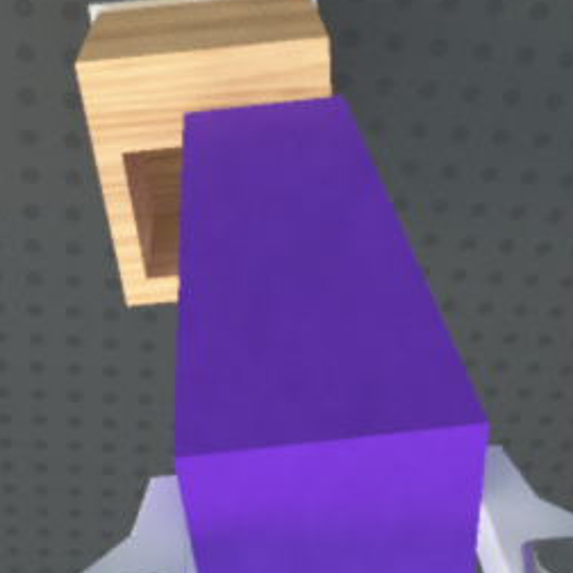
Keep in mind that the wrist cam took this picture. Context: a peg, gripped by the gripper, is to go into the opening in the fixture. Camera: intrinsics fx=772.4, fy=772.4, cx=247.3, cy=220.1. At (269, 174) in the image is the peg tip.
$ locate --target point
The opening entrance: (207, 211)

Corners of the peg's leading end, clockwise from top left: (182, 112), (342, 95), (346, 230), (202, 246)
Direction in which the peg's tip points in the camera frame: [-0.06, -0.51, 0.86]
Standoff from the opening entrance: 1.6 mm
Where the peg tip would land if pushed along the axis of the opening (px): (268, 171)
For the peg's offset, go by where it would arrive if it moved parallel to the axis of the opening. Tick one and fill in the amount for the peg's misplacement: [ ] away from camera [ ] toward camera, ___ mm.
Toward camera, 10.1 mm
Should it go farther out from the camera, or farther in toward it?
Farther out from the camera, 10.1 mm.
